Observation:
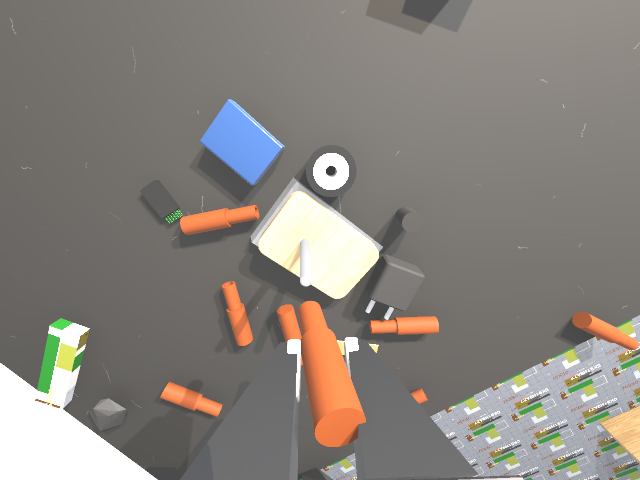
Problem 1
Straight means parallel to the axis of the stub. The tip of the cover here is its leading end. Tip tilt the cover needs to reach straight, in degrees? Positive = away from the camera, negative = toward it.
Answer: -2°
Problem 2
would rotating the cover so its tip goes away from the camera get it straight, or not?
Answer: no
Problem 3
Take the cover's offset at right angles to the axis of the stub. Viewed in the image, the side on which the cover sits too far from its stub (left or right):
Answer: Right
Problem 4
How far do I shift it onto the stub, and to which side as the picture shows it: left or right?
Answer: 1.0 mm to the left
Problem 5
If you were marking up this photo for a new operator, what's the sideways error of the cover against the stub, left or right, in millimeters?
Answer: Right, 1.0 mm
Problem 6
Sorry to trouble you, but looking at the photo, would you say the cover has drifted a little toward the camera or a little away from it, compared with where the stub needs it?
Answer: away
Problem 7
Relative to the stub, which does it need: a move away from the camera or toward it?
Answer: toward
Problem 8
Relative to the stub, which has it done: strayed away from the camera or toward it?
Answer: away
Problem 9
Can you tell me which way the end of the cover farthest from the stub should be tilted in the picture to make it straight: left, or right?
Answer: Left
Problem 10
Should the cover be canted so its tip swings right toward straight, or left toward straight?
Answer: Right
